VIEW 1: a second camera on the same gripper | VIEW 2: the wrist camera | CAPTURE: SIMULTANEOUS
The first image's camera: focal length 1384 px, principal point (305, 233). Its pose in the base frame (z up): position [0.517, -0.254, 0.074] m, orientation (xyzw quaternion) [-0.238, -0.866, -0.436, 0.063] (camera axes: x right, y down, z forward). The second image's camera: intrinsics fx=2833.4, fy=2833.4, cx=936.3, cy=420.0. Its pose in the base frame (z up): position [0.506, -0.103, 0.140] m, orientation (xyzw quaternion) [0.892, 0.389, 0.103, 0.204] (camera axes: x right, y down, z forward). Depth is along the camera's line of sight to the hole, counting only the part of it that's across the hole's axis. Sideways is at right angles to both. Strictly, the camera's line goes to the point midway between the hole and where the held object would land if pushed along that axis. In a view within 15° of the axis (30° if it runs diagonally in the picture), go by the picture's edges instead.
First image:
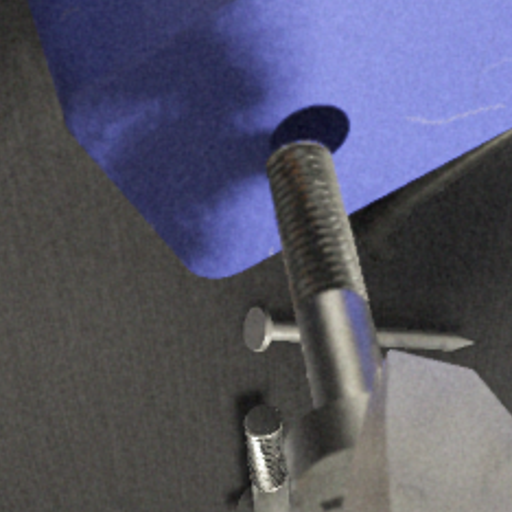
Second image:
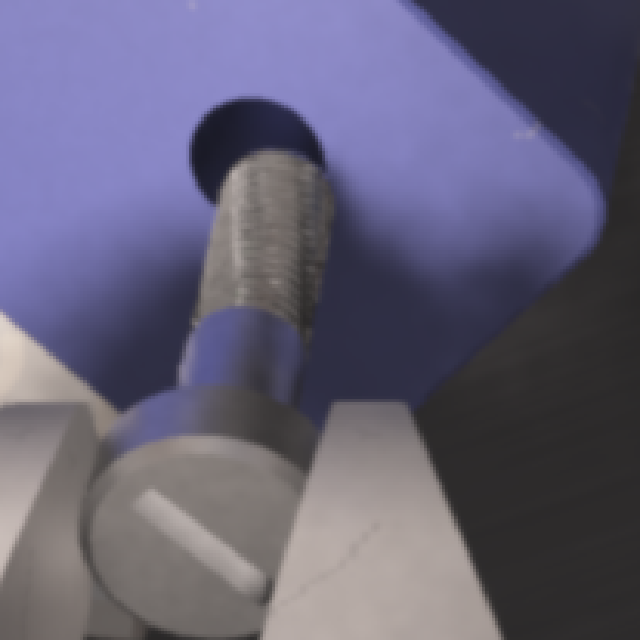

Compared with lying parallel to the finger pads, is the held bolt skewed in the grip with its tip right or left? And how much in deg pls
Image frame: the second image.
5 degrees left

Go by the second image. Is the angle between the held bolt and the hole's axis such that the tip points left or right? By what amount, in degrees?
7 degrees left

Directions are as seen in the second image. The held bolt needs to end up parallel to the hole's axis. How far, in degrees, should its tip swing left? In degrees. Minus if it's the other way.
-7

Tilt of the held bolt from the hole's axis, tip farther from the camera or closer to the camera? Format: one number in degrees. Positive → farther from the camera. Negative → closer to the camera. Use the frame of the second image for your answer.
-5

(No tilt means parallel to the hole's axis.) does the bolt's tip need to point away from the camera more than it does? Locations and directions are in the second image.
yes
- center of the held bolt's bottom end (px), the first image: (298, 162)
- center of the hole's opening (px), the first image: (310, 136)
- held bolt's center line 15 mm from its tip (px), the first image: (330, 302)
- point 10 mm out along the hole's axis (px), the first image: (348, 220)
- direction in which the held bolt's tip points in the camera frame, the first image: [-0.17, -0.76, 0.62]
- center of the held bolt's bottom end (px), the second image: (279, 195)
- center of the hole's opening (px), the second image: (257, 161)
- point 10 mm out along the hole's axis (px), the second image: (220, 232)
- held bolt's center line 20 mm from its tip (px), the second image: (237, 401)
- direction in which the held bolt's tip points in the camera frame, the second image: [-0.09, -0.56, 0.82]
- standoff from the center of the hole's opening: 1.9 mm
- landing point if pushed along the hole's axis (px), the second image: (285, 182)
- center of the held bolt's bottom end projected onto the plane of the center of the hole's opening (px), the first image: (291, 147)
